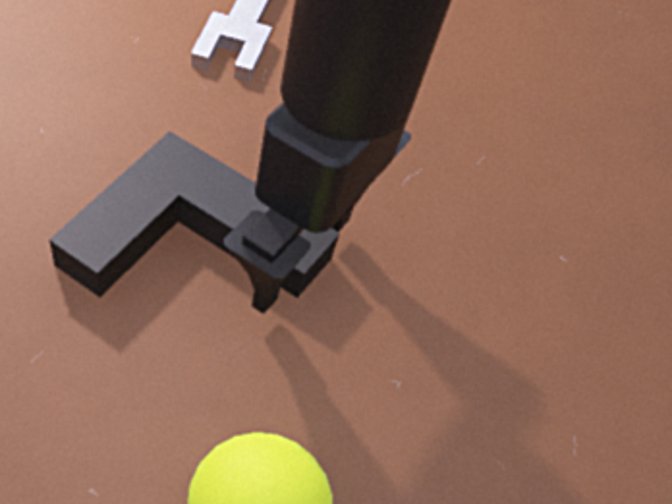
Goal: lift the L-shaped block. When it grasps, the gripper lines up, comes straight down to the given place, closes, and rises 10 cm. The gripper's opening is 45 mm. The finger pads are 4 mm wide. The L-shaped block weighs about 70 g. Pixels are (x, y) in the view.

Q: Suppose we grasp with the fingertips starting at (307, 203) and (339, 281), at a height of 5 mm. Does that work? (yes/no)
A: no
